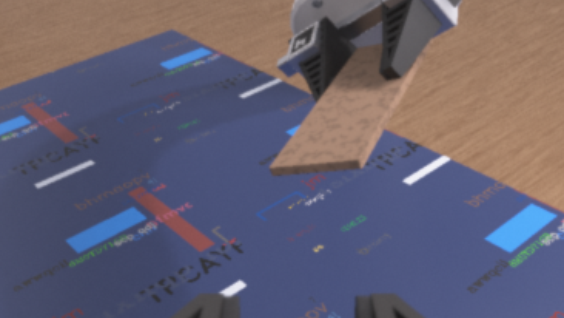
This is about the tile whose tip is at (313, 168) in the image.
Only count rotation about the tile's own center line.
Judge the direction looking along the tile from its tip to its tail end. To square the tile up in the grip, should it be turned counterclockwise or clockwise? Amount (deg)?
Counterclockwise, 18°
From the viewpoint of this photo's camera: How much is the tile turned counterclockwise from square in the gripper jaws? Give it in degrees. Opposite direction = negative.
-18
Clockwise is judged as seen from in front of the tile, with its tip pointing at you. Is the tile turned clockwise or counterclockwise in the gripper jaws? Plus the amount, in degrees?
Clockwise, 18°
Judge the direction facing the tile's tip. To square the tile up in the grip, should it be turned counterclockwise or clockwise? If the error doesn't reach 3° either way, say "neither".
Counterclockwise
